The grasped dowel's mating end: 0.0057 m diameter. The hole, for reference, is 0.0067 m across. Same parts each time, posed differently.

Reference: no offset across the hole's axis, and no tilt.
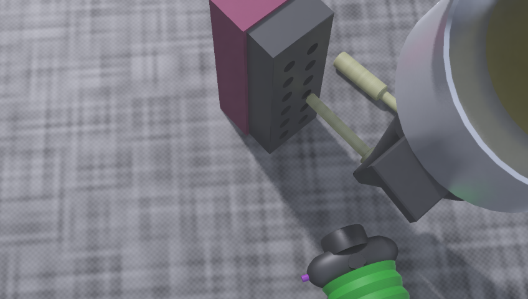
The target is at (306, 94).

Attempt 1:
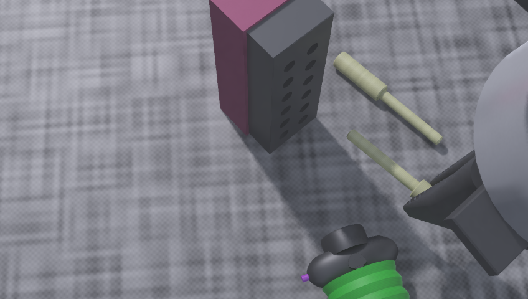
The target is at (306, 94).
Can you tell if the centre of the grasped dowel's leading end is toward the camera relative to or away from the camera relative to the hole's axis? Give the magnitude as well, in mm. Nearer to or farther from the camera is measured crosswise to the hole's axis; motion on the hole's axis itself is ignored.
1.9 mm away

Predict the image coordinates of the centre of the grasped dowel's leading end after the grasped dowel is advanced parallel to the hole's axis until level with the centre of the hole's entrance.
(308, 93)

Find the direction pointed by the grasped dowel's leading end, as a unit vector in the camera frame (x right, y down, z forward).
[-0.73, -0.63, 0.26]

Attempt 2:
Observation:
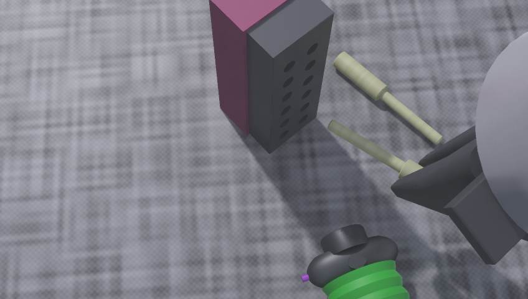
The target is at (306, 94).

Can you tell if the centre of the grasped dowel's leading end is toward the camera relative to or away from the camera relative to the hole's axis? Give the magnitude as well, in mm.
0.8 mm toward

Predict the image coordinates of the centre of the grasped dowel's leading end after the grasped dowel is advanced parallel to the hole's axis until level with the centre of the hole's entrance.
(302, 97)

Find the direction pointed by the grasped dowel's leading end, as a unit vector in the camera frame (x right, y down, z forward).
[-0.81, -0.52, 0.28]

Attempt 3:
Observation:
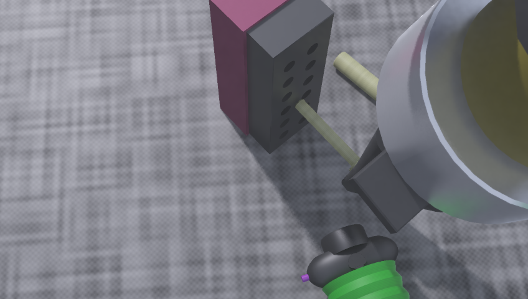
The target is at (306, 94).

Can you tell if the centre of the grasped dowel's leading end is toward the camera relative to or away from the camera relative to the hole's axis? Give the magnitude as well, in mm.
1.2 mm toward

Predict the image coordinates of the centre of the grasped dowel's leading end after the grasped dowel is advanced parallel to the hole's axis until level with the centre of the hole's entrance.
(297, 102)

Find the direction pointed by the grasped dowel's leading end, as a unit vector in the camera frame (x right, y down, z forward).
[-0.67, -0.72, 0.18]

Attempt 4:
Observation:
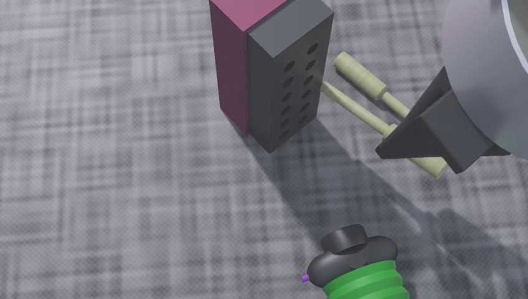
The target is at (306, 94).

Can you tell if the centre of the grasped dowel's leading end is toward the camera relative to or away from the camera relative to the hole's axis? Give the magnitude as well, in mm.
7.6 mm away

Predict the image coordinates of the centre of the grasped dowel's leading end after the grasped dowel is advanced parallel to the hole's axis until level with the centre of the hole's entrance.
(321, 85)

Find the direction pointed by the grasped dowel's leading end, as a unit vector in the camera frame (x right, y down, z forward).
[-0.74, -0.57, 0.35]

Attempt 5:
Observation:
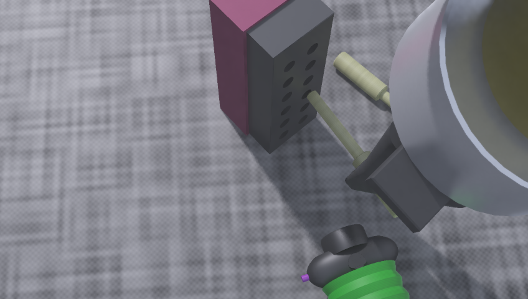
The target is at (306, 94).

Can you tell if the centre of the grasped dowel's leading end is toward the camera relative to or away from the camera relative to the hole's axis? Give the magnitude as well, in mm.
0.7 mm toward

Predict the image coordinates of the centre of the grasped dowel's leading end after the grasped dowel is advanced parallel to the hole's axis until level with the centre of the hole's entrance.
(308, 91)

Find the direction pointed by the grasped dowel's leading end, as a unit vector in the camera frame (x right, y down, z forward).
[-0.55, -0.76, 0.35]
